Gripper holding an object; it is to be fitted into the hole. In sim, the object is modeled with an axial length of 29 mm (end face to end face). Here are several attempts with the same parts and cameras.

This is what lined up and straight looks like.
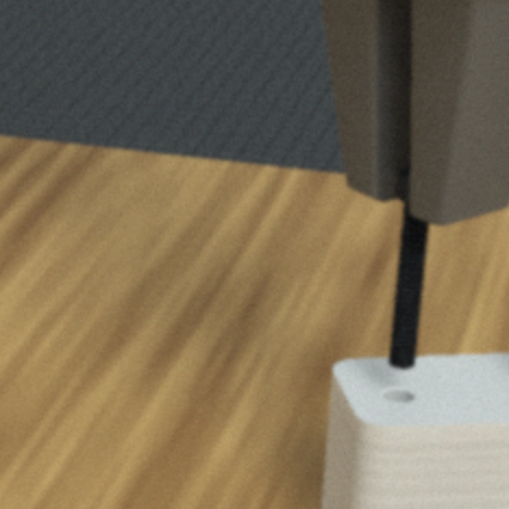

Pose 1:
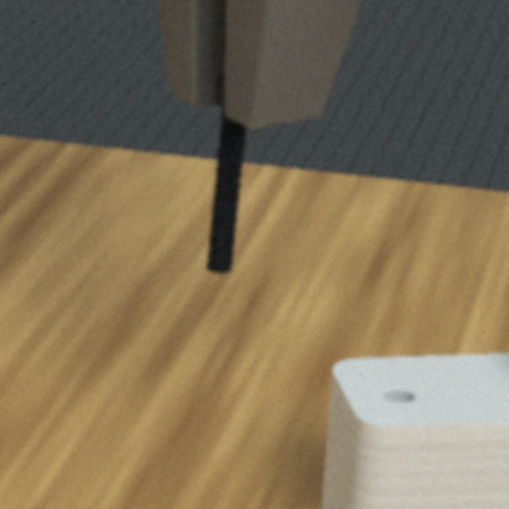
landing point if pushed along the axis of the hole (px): (214, 348)

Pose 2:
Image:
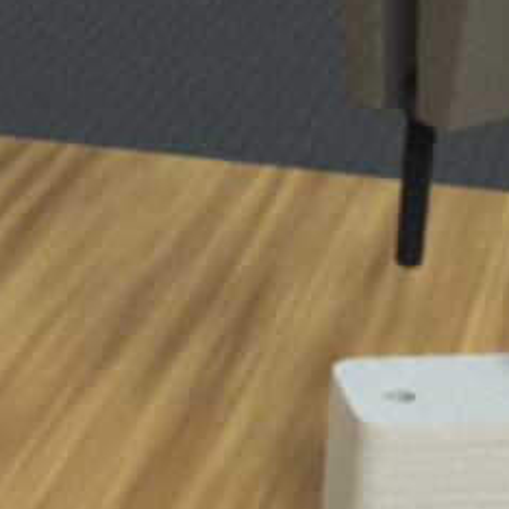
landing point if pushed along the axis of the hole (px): (395, 399)

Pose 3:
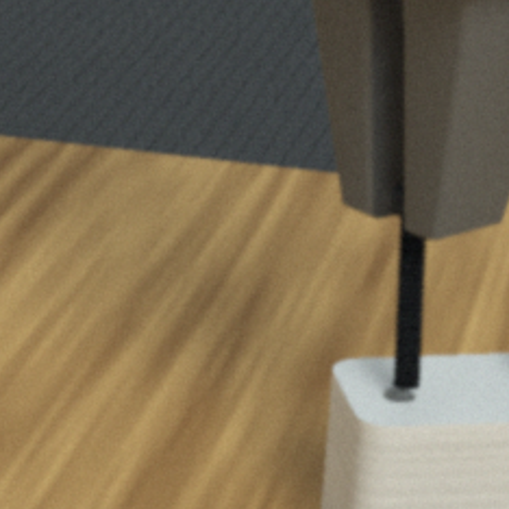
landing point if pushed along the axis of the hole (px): (405, 397)

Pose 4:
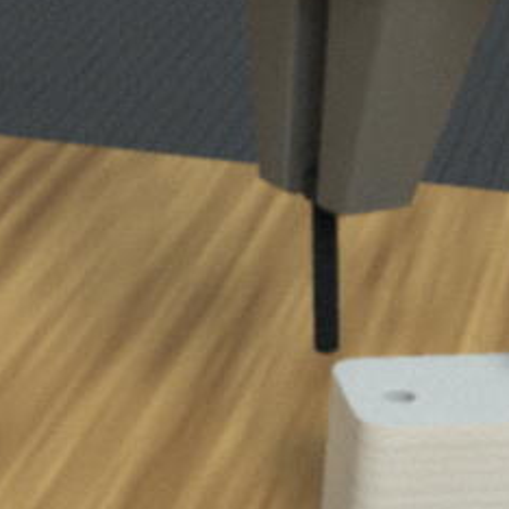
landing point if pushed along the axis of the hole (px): (326, 350)

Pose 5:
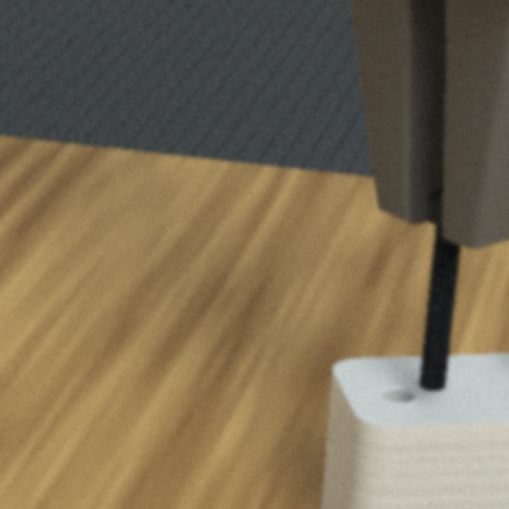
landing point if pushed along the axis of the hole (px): (430, 400)

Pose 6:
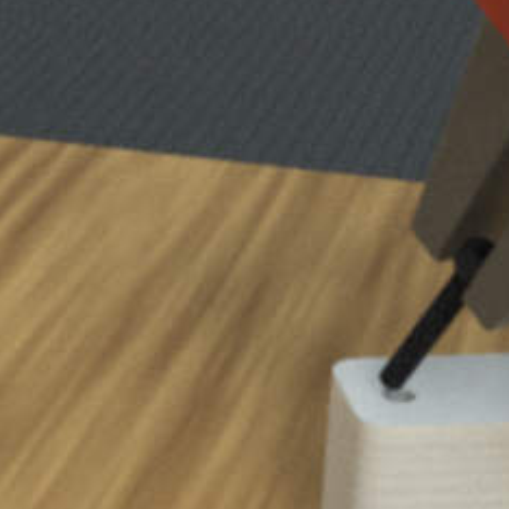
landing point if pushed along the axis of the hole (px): (389, 390)
